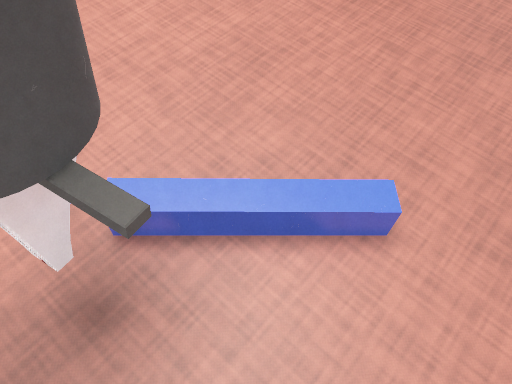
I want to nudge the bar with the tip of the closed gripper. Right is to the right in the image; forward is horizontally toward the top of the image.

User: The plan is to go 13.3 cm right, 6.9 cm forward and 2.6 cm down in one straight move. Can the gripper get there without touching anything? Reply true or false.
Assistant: false
